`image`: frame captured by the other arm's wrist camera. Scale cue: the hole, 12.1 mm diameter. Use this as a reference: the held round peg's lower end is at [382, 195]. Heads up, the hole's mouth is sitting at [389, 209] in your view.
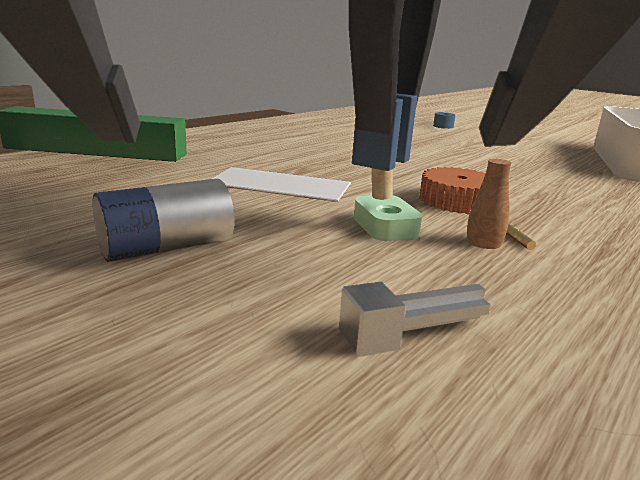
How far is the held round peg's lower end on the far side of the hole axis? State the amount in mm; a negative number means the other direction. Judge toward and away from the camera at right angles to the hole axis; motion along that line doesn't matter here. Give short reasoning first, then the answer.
Leading end at [382, 195], hole at [389, 209]
Gap along the axis ≈ 7.5 mm
Pushed straight in, it lands at [381, 207]
Its miss has a component of 0.5 px farther from the camera
Scale that way ≈ 0.56 px/mm
Offset = 0.5 / 0.56 = 0.9 mm
Answer: 0.9
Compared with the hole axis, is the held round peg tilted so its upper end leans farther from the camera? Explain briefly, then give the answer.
If it were straight, the held round peg would be seen about 72° from end-on
It's seen about 67° from end-on
Its upper end leans 72 - 67 = 5° closer to the camera, so its leading end points farther from the camera
Answer: no
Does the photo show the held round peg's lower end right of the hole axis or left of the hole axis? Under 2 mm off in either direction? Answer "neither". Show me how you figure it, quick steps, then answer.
Leading end at [382, 195], hole at [389, 209]
Gap along the axis ≈ 7.5 mm
Pushed straight in, it lands at [381, 207]
Its miss has a component of 8.0 px left
Scale that way ≈ 1.72 px/mm
Offset = 8.0 / 1.72 = 4.7 mm
Answer: left
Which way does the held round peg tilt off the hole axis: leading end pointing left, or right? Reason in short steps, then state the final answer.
Leading end at [382, 195]
10 mm back along its center line: [382, 179]
If it were straight, that would be at [384, 179]
The difference has a component of 2.1 px left
At about 1.76 px/mm, that's 2.1 / 1.76 = 1.2 mm
Its upper end leans asin(1.2 / 10) = 7° that way, so its leading end points right
Answer: right
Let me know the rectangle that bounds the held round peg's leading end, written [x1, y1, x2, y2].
[372, 191, 392, 199]
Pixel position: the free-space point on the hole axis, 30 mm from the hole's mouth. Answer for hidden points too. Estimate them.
[394, 158]
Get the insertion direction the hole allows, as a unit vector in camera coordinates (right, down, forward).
[-0.05, 0.92, 0.39]
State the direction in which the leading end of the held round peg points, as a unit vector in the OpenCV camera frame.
[0.08, 0.88, 0.47]
